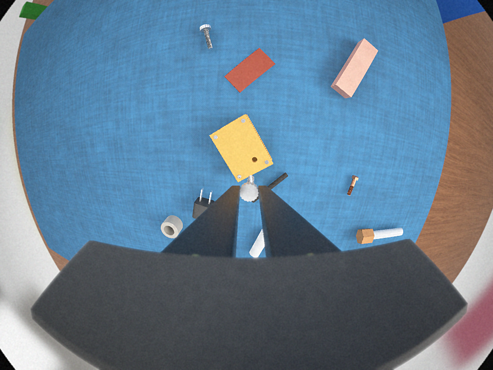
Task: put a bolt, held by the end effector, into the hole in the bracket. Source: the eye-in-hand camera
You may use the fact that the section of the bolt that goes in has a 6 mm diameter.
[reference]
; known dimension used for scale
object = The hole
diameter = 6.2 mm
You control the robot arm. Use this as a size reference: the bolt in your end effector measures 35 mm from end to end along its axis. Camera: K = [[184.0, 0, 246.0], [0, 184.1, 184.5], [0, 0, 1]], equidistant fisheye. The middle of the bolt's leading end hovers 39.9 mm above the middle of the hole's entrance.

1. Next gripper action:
Shift the bolt 1.7 mm right and 8.2 mm up in the image. Then guide it straight in.

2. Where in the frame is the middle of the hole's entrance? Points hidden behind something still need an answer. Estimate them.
(254, 159)

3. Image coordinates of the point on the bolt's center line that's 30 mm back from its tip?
(249, 190)

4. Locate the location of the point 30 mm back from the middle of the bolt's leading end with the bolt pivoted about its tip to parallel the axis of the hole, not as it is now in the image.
(249, 190)

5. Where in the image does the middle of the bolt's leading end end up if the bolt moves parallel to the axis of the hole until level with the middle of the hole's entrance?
(253, 166)

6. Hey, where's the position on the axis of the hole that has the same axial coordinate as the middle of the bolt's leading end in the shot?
(253, 169)
